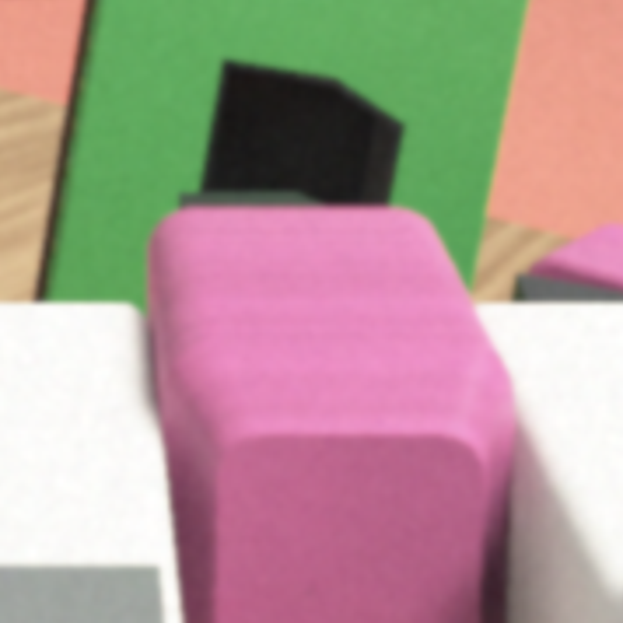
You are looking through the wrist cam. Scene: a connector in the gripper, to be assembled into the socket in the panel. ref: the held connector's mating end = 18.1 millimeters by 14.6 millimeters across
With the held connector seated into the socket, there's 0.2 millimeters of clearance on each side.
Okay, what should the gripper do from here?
Roll the connector 9° clockwise, as seen from its back end. Move the connector 3.5 mm right and 3.0 mm toward the top of the picture. Then slide it straight in.
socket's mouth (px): (296, 186)
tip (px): (274, 308)
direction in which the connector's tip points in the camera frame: [0.00, -0.17, 0.99]
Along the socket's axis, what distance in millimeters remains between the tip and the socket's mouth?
Can't tell exactly when looking along the axis: about 20 to 41 mm. A look from the side would help.
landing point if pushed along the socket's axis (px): (255, 219)
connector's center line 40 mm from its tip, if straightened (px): (317, 510)
